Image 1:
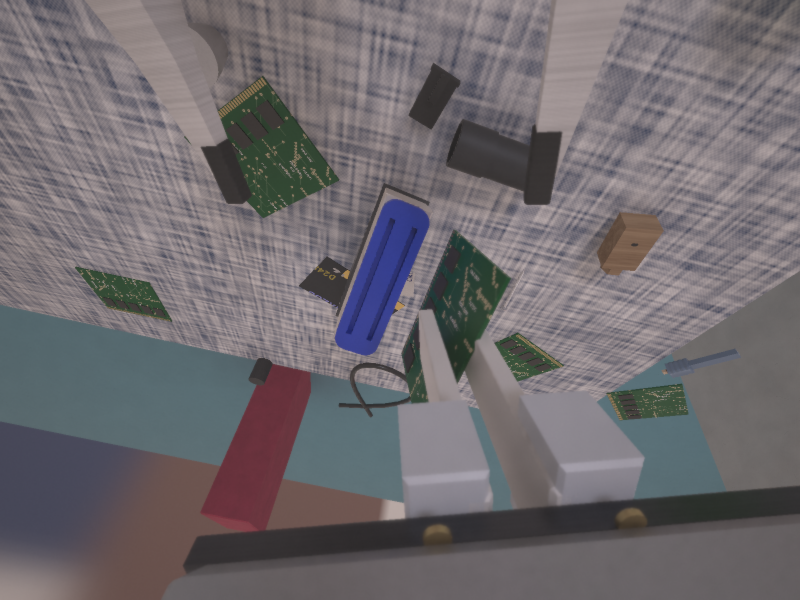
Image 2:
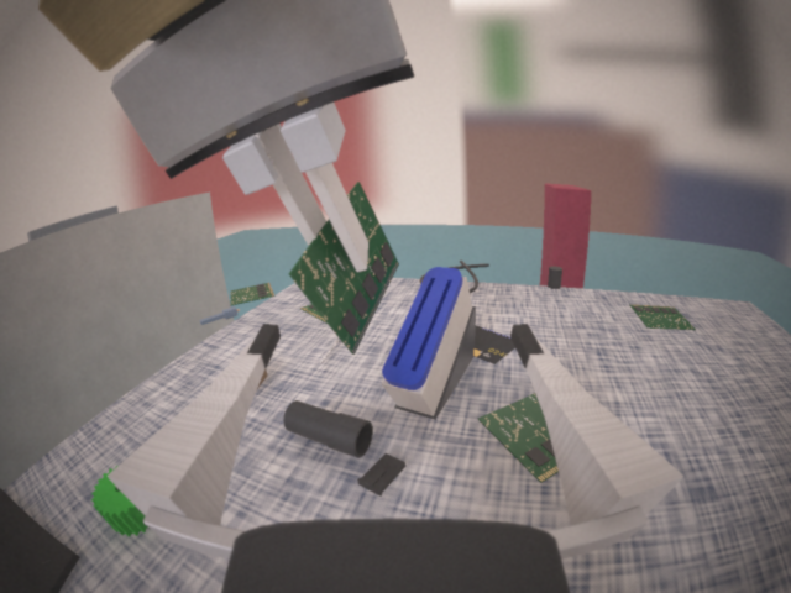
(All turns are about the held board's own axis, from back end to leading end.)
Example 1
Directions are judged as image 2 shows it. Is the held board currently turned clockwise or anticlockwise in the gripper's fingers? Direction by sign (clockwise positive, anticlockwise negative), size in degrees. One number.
24
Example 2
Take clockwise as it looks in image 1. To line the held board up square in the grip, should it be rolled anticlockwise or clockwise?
Anticlockwise
